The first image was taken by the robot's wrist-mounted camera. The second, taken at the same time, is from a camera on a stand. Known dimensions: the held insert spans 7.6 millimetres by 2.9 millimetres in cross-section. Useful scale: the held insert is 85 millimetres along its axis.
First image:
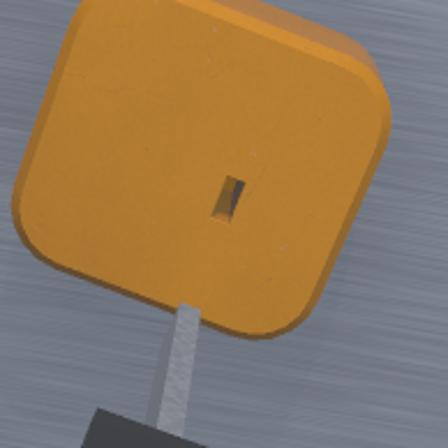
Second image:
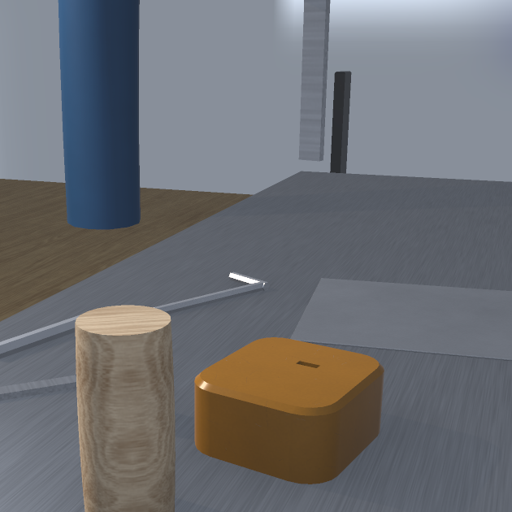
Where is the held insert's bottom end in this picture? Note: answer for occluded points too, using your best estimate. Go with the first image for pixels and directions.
(180, 331)
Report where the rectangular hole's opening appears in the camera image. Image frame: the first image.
(228, 200)
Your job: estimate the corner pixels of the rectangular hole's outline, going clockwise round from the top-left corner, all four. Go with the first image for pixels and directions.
(227, 176), (245, 183), (228, 224), (211, 217)
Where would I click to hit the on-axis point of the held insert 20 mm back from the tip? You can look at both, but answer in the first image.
(170, 386)
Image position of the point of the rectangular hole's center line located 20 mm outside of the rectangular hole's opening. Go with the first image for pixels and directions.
(224, 231)
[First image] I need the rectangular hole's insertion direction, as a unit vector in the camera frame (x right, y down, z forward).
[0.07, -0.37, 0.92]
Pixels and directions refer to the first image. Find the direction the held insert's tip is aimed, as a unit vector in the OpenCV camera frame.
[0.07, -0.37, 0.92]
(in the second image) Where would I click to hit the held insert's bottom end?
(311, 160)
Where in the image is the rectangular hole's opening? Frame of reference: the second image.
(308, 364)
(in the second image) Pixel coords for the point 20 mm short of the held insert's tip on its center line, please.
(313, 97)
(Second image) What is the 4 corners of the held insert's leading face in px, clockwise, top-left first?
(298, 159), (302, 158), (323, 160), (319, 161)
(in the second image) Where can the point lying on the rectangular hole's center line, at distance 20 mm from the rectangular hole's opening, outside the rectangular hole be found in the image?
(310, 311)
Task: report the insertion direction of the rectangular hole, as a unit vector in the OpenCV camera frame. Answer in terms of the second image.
[0.01, 0.95, 0.31]
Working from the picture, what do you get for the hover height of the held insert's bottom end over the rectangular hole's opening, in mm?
74.0
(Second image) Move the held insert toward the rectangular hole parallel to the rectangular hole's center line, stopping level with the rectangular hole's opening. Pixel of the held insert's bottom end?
(303, 368)
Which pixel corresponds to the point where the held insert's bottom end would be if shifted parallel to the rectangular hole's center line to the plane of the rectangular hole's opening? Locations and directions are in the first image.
(204, 192)
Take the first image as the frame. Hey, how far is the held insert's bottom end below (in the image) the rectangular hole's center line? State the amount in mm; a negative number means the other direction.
-1.4
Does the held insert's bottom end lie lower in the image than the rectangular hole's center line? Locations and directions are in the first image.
no
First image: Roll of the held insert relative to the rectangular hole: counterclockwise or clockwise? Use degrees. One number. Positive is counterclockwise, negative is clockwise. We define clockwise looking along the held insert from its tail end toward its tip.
-1
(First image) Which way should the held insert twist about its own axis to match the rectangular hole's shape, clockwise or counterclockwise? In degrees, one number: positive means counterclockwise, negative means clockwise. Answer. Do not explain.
1
